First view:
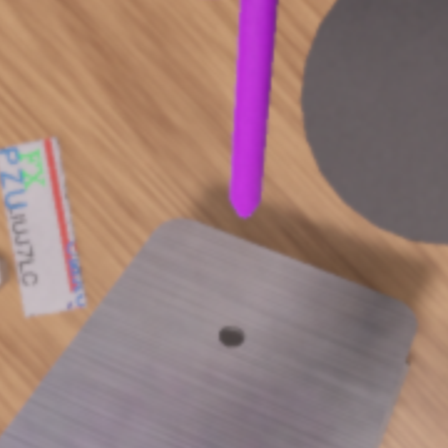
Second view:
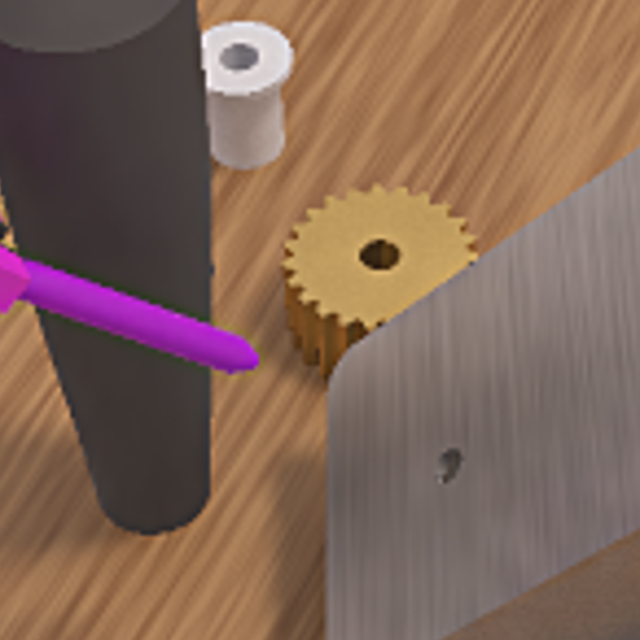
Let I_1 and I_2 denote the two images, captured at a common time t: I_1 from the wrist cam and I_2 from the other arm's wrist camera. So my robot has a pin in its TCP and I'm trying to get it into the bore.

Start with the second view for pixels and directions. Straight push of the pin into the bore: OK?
Not yet. Swing the pin's rear end 9° up in the image, pivoting on its tip. Shift the pin 0.6 mm up in the image. Then push it straight in.
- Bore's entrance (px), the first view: [231, 336]
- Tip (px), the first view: [244, 213]
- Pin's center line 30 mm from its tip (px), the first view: [256, 35]
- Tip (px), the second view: [254, 362]
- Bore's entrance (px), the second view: [448, 465]
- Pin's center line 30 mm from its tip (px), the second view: [52, 290]
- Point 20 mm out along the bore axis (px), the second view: [338, 404]
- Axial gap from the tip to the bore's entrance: 34.0 mm
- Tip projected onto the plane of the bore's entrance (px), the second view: [445, 469]
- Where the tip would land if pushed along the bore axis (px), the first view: [232, 333]

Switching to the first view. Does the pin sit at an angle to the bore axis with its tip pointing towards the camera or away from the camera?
Towards

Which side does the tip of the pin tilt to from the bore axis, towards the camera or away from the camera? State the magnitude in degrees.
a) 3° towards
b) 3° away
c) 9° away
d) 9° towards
d
